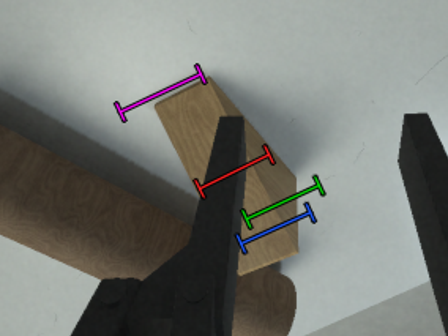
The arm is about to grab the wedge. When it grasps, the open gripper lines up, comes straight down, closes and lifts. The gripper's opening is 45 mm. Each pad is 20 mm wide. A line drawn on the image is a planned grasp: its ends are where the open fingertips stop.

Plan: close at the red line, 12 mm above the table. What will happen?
It's held firmly, and lifts cleanly.
